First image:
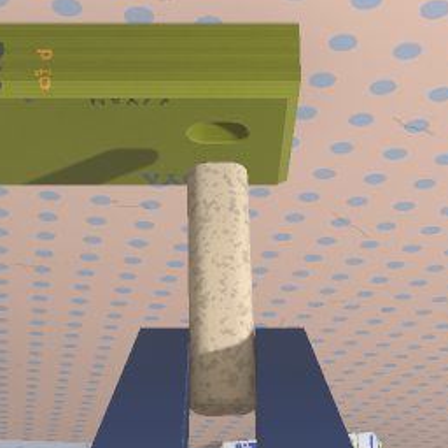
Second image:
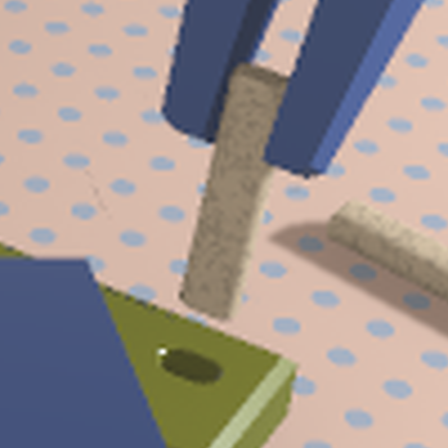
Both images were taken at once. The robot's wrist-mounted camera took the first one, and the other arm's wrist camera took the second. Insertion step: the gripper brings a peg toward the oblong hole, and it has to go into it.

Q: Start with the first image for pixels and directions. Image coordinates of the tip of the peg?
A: x=217, y=171
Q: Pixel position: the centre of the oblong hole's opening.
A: x=217, y=133
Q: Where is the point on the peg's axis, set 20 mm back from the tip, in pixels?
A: x=220, y=292
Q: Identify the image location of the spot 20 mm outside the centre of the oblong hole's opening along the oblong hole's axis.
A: x=217, y=254
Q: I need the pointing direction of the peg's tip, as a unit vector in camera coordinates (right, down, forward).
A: [-0.03, -0.90, 0.43]
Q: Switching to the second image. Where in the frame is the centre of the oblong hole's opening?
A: x=190, y=365
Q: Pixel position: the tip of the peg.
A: x=208, y=306
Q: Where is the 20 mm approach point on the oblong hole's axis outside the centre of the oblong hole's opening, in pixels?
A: x=208, y=253
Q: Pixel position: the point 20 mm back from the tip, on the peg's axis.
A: x=238, y=185
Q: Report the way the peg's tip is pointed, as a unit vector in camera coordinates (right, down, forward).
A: [-0.13, 0.85, 0.51]
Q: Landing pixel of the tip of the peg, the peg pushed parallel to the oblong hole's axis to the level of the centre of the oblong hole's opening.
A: x=200, y=352
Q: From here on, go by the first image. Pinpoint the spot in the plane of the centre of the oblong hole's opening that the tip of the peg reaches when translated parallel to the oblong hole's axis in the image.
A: x=217, y=121
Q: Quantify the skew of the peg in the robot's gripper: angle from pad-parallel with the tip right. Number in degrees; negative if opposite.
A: -1
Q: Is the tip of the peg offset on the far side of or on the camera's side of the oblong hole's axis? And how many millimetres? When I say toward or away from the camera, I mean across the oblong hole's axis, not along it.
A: 3.6 mm to the camera's side
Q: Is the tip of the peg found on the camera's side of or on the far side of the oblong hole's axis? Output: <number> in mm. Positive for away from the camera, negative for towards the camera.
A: -3.6
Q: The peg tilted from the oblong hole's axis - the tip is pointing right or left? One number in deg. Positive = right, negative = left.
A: -1
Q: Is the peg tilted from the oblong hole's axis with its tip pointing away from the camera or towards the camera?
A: Away
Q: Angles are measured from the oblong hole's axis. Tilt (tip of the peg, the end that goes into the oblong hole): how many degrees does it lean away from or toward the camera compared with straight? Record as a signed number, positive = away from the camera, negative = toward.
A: 7°
